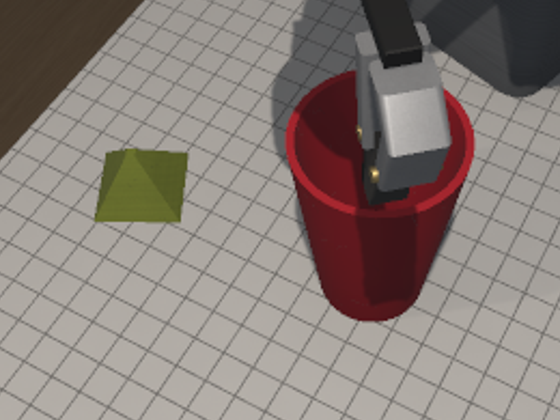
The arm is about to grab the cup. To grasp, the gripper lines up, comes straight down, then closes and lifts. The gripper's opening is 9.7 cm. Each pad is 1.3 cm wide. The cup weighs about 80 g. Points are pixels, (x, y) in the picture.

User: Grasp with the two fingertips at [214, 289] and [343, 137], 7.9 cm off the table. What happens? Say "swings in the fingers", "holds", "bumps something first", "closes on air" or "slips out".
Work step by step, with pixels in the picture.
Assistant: Way in: a finger hits the cup at [333, 77].
Answer: bumps something first
